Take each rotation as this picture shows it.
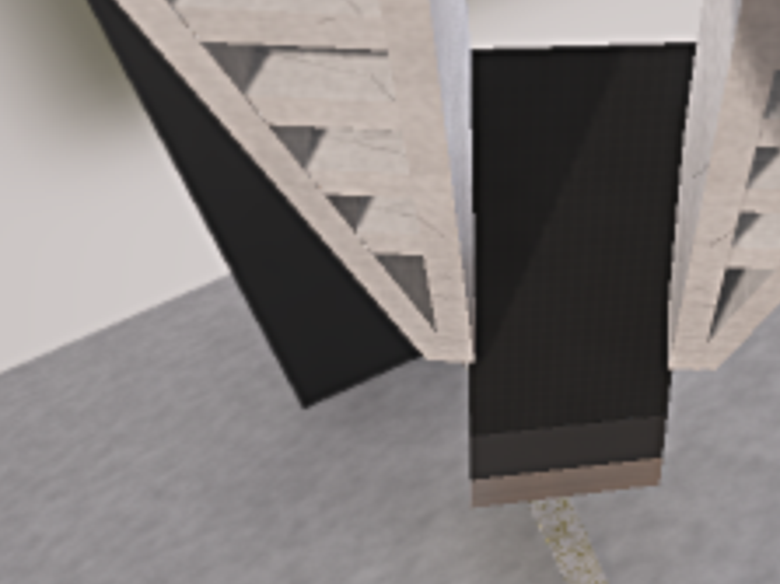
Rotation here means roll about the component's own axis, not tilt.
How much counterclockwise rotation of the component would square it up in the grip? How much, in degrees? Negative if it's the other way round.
-13.5
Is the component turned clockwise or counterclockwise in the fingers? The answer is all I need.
Counterclockwise
